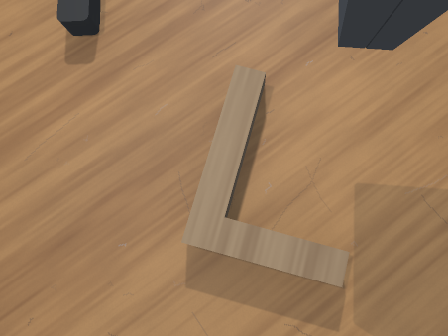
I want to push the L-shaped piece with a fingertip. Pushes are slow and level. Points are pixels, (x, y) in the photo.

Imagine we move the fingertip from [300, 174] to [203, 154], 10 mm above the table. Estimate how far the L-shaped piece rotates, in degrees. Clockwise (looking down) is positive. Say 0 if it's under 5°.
-15
